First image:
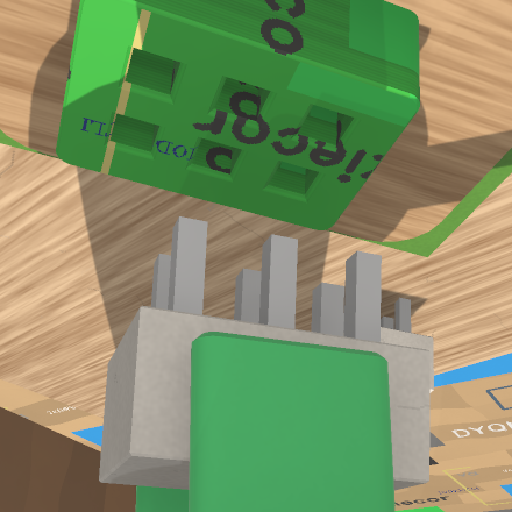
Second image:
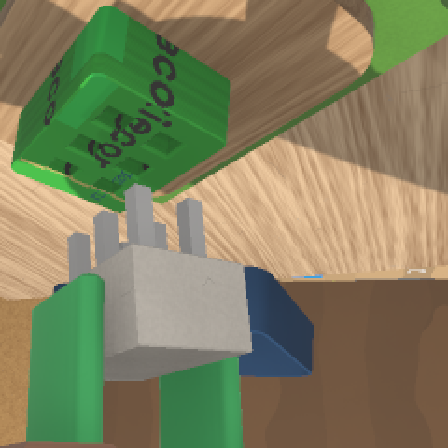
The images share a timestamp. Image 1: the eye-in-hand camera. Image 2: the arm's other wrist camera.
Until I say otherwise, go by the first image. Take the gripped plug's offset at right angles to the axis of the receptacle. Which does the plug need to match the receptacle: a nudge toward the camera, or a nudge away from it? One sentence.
It needs a nudge toward the camera.
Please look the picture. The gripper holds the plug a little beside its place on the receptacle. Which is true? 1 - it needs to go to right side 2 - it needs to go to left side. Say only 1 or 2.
2
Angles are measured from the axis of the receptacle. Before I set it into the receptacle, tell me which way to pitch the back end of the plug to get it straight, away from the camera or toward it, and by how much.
Toward the camera by 10°
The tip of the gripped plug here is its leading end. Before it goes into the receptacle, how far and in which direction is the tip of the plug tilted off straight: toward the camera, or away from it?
10° toward the camera
